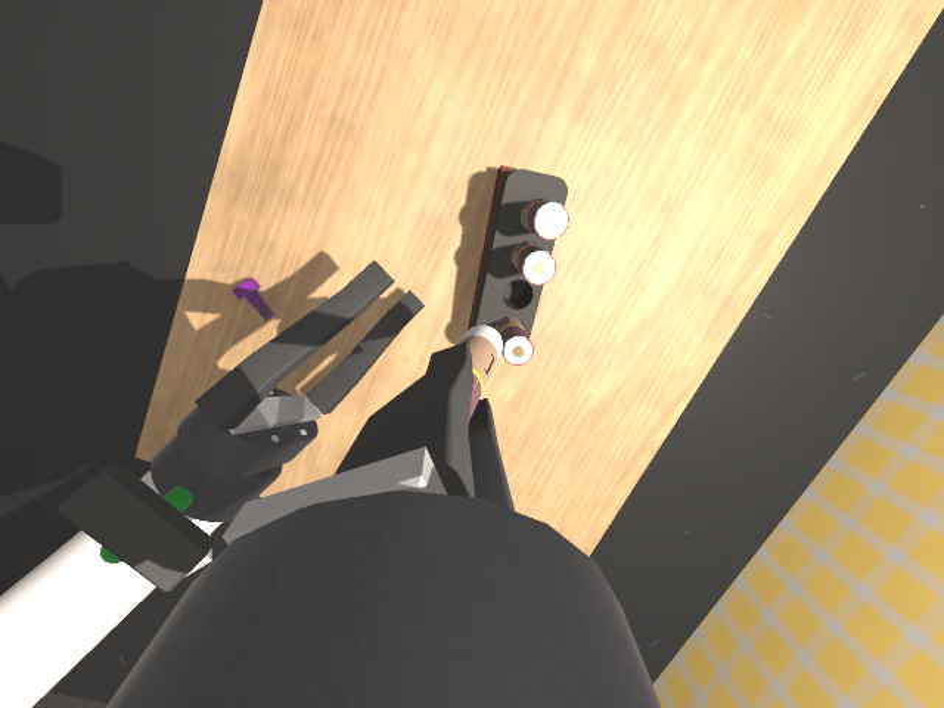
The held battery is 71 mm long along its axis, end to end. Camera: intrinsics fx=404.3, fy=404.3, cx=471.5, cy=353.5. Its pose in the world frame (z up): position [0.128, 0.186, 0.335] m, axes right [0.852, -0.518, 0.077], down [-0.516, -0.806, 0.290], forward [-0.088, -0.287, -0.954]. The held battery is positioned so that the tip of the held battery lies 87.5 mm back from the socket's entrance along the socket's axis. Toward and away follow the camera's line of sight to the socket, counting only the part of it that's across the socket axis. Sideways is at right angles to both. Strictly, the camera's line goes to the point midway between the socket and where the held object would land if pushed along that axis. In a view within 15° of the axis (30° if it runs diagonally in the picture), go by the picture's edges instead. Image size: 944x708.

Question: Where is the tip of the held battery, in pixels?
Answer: (483, 343)
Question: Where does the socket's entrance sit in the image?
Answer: (517, 295)
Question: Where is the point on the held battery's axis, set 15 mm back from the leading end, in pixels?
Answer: (476, 355)
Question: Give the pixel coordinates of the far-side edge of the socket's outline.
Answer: (523, 308)
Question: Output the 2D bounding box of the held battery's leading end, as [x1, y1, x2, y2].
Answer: [464, 324, 502, 360]
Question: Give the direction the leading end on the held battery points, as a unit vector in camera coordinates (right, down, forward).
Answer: [0.26, -0.42, 0.87]
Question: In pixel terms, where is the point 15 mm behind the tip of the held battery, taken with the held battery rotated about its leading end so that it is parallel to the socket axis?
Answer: (486, 354)
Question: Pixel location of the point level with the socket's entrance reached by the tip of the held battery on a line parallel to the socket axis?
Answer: (473, 299)
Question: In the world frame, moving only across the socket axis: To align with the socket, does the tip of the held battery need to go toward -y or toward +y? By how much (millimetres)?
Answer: 14 mm -y
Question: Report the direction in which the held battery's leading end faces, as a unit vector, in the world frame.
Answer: [0.36, -0.04, -0.93]
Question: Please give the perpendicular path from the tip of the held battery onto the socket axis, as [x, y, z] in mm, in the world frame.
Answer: [29.3, -14.2, 1.0]
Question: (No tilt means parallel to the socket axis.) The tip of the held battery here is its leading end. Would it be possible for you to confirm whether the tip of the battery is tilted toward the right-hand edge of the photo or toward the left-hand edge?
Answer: It is tilted toward the right-hand edge.
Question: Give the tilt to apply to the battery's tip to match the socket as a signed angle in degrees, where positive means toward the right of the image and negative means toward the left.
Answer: -18°
